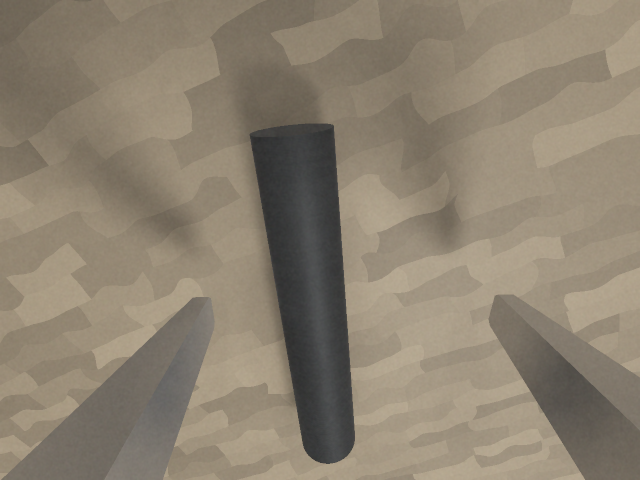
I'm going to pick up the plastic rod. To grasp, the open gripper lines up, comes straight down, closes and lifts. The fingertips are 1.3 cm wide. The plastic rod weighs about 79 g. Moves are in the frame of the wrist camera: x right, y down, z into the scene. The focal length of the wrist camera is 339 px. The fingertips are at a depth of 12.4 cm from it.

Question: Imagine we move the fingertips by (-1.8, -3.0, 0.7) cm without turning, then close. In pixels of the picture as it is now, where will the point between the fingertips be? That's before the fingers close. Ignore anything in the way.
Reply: (304, 228)

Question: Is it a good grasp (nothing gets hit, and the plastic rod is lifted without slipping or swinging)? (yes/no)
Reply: yes
